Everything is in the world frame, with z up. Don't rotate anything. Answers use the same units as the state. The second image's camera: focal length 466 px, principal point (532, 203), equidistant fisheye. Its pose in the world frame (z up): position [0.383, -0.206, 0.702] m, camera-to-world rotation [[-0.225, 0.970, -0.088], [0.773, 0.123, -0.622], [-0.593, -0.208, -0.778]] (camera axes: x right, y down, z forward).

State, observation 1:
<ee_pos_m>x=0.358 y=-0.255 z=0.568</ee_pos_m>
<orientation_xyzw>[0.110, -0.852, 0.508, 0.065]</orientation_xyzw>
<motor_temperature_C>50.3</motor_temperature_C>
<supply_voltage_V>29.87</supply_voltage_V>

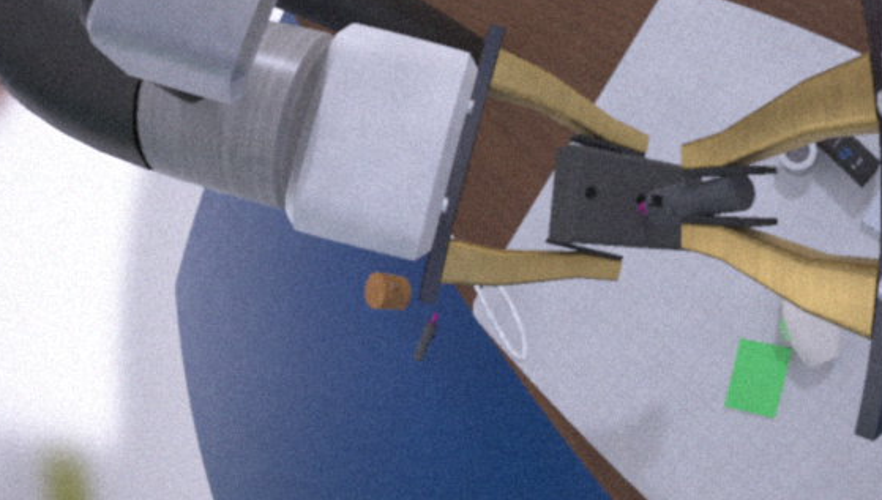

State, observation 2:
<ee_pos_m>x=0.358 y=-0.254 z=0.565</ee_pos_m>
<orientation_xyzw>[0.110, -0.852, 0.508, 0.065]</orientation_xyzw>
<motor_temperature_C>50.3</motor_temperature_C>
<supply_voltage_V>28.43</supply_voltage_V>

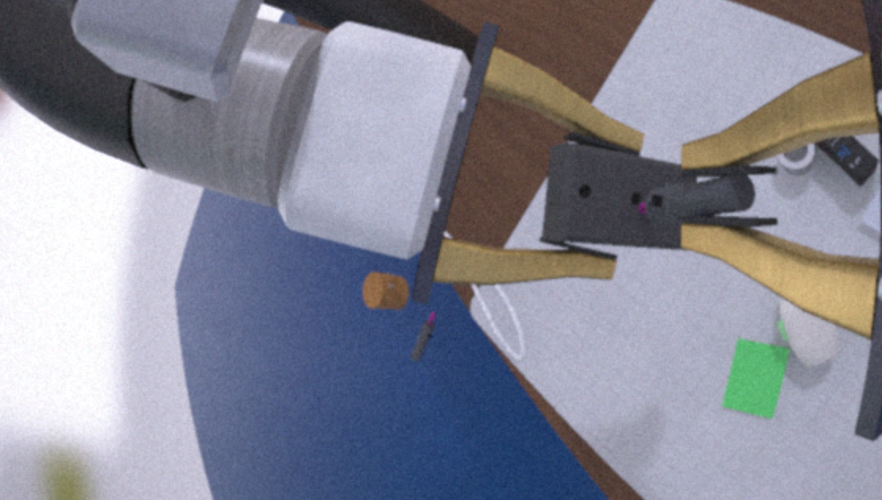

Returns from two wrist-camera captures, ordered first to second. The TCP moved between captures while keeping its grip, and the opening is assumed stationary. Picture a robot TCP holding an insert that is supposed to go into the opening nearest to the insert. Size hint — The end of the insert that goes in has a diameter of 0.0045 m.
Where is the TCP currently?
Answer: x=0.358 y=-0.254 z=0.565
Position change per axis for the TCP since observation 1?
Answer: x=0.000 y=0.001 z=-0.003
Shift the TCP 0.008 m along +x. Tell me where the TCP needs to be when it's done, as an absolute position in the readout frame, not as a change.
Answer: x=0.366 y=-0.254 z=0.565
